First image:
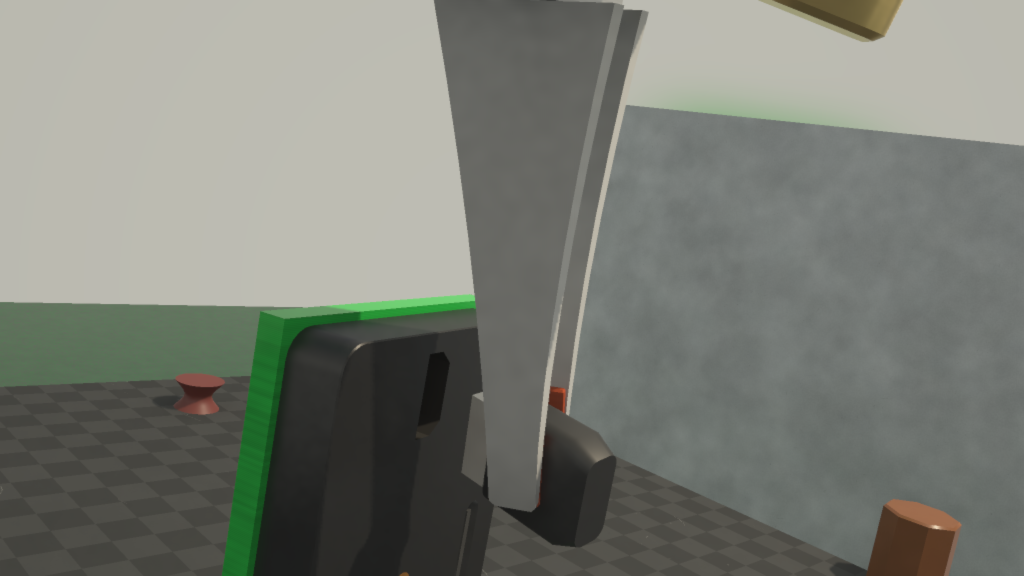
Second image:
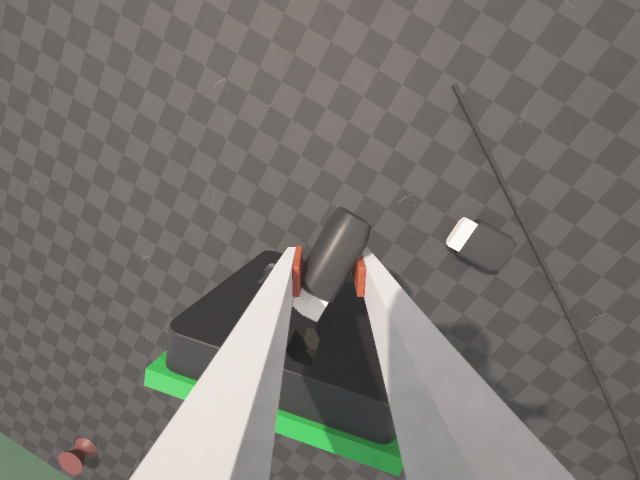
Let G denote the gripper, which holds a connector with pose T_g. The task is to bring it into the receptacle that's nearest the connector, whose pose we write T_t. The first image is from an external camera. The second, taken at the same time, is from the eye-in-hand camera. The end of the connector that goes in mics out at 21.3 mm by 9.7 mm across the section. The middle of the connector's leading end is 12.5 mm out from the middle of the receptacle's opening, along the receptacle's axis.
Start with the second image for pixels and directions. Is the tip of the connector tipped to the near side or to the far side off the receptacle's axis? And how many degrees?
5 deg to the near side
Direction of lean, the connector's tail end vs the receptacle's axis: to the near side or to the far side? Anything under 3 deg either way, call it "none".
Far side
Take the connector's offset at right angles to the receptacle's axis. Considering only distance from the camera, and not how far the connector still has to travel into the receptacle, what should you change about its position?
Move it closer to the camera
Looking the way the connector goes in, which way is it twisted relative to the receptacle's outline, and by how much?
Counterclockwise, 11°
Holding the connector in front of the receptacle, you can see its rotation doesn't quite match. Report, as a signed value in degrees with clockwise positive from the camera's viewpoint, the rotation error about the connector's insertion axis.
-11 degrees
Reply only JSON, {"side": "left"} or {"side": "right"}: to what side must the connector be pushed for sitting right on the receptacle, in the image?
{"side": "right"}
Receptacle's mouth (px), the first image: [433, 394]
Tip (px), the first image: [480, 428]
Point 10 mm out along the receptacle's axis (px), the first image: [468, 405]
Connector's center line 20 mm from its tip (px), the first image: [539, 466]
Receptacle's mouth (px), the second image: [303, 343]
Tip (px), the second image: [304, 303]
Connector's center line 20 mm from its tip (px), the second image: [330, 257]
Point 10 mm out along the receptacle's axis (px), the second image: [309, 319]
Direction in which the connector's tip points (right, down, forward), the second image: [-0.48, 0.86, 0.18]
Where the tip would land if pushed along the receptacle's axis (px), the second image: [297, 331]
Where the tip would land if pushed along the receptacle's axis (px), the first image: [438, 414]
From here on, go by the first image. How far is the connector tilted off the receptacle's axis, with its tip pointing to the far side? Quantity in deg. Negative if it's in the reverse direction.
12
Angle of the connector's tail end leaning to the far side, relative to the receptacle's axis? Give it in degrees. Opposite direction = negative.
-12
